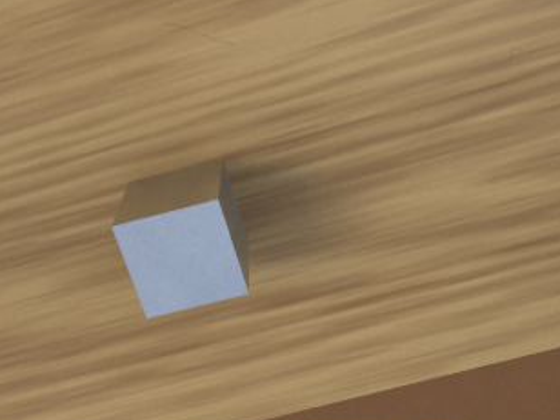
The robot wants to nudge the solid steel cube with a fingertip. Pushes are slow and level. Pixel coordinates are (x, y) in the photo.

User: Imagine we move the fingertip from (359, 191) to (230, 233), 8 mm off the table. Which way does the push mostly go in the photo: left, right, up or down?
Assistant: left

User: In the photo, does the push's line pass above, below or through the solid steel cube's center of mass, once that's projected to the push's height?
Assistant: Below it

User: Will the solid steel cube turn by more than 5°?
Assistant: Yes
